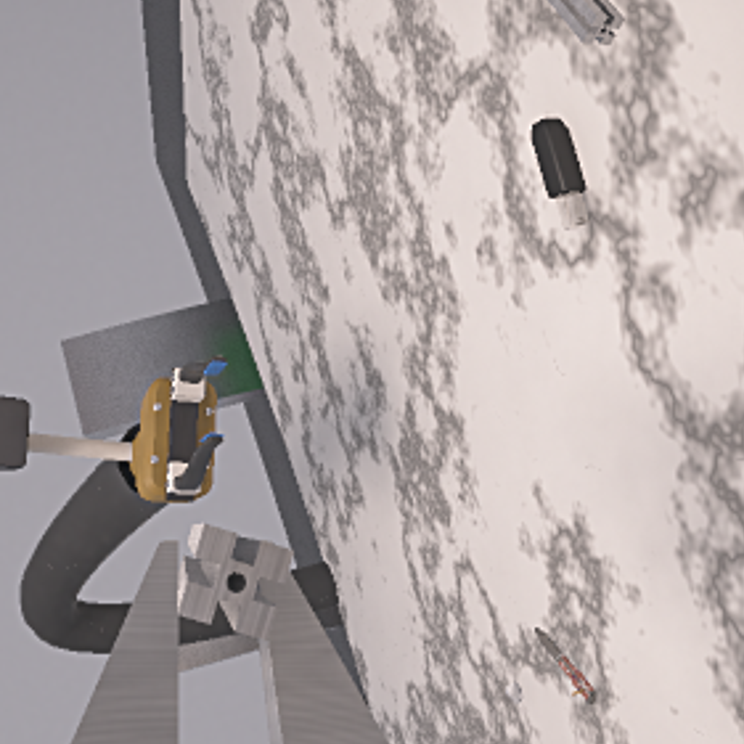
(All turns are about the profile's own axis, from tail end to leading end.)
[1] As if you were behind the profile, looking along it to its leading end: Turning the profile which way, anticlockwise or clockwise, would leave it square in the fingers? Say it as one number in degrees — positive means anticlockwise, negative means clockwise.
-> 17
